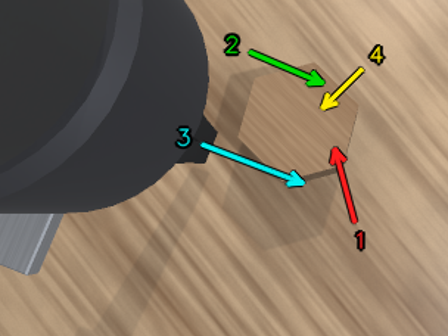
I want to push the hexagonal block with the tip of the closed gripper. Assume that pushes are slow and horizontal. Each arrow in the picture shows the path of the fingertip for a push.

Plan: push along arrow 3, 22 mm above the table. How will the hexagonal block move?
It slides, and turns counterclockwise by about 45° (seen from above).
